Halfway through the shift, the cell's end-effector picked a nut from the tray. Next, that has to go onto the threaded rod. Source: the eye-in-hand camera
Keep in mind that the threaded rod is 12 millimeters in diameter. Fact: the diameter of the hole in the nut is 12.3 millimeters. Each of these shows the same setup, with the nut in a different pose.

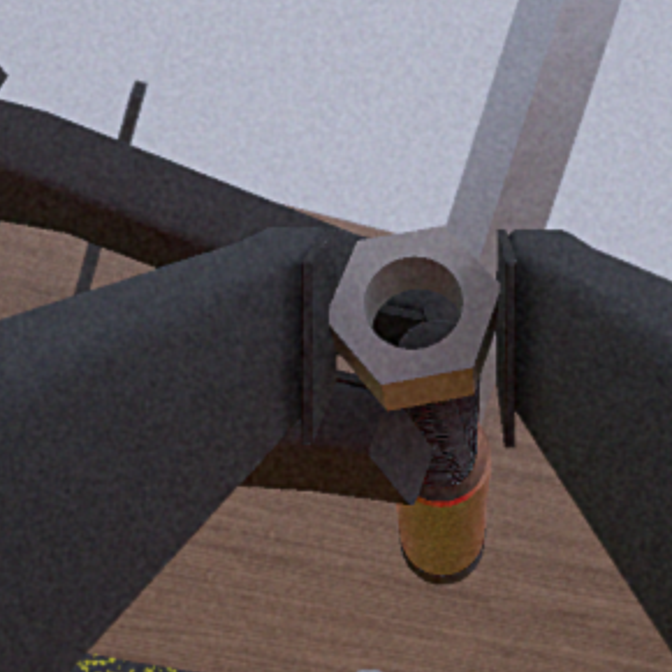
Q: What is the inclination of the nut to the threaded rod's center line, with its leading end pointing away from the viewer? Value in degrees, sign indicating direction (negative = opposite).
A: 1

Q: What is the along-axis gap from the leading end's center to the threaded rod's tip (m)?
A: 0.0067

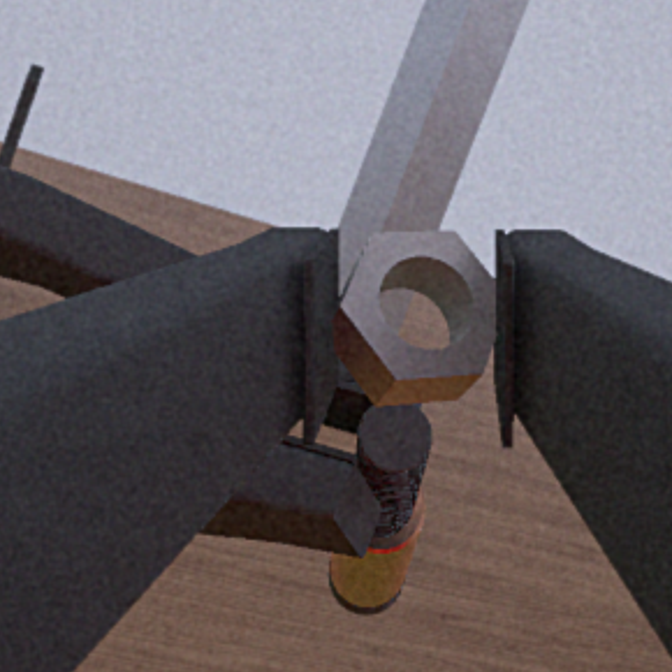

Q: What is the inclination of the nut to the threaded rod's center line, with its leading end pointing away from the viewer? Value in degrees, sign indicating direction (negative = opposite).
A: -2

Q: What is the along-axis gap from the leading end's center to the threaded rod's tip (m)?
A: 0.0367

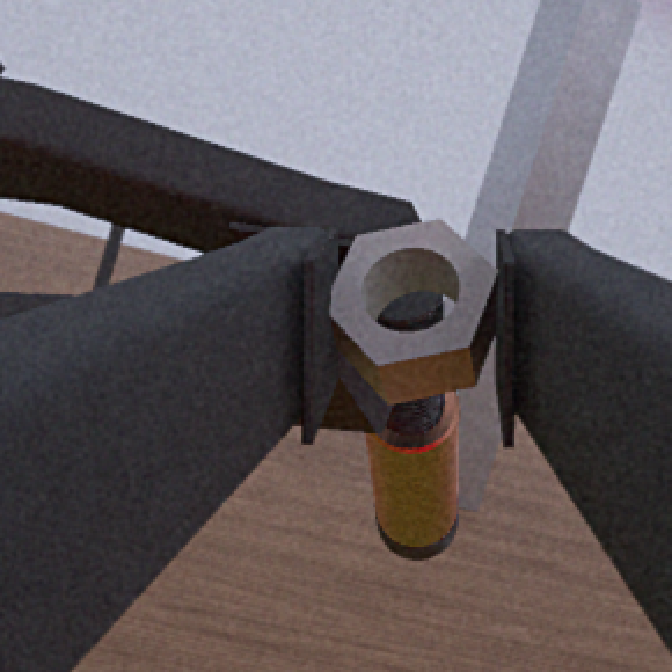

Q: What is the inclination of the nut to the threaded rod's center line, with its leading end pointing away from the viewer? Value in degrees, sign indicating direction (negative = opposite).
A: -4

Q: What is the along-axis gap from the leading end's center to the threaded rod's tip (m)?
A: 0.0098

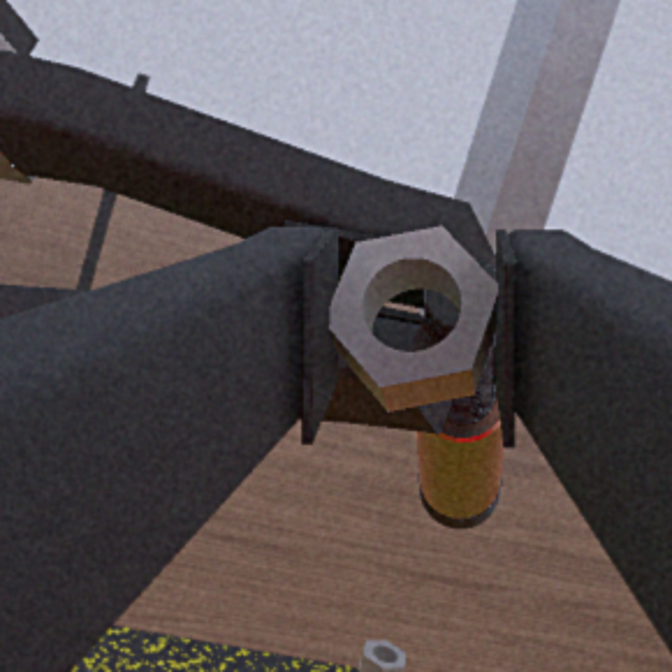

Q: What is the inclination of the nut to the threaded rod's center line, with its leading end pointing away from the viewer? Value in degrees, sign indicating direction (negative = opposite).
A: 2

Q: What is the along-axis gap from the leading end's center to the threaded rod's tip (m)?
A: 0.0098
